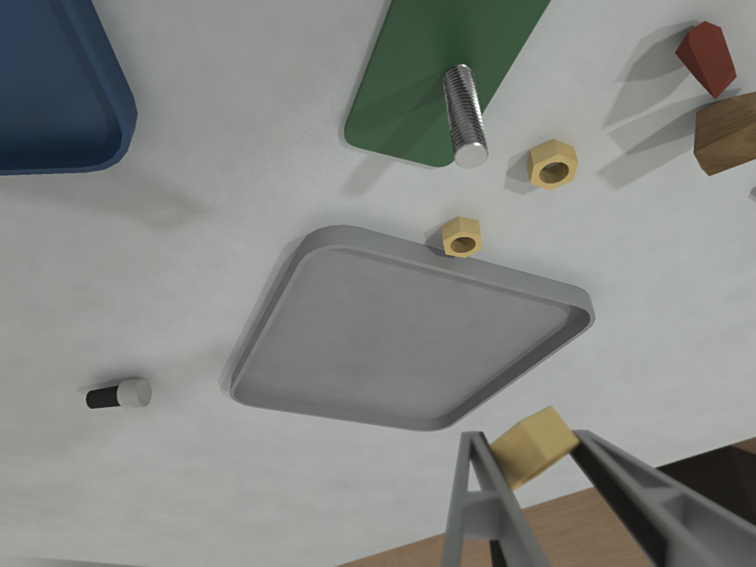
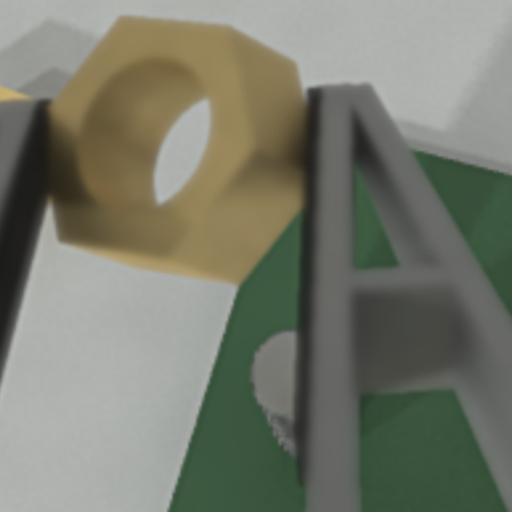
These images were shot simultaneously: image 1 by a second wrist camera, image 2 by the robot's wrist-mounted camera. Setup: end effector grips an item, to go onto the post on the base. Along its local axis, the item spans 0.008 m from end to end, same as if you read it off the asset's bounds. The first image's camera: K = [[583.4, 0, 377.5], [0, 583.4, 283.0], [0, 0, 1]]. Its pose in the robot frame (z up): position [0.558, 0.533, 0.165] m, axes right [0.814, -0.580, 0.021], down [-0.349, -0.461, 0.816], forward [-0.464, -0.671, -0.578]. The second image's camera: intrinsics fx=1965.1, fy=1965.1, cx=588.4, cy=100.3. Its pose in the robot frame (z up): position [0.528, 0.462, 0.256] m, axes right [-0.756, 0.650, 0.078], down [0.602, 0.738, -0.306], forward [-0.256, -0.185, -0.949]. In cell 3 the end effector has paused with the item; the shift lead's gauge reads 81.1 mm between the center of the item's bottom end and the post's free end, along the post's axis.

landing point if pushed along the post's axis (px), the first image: (471, 157)
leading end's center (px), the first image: (516, 431)

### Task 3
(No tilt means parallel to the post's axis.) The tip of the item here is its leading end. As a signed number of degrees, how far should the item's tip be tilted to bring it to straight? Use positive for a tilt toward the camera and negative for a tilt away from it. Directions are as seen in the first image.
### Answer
-11°
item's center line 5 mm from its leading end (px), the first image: (532, 452)
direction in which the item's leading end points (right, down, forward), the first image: [-0.50, -0.73, 0.46]

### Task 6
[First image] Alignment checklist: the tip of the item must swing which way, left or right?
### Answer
right
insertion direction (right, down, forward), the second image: [-0.08, 0.31, 0.95]
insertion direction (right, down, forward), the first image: [-0.02, -0.82, 0.58]
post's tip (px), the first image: (471, 156)

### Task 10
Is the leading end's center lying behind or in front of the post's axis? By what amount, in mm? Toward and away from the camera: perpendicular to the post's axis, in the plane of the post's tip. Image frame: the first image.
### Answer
behind, 0.3 mm
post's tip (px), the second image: (294, 371)
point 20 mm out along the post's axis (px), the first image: (479, 208)
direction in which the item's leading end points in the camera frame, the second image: [0.42, 0.28, 0.86]
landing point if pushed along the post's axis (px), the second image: (292, 369)
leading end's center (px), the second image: (217, 166)
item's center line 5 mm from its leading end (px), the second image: (174, 147)
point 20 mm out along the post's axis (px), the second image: (281, 336)

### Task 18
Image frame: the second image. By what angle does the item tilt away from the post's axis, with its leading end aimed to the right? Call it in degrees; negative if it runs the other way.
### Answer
+29

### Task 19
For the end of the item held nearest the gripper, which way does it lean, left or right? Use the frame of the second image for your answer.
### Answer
left
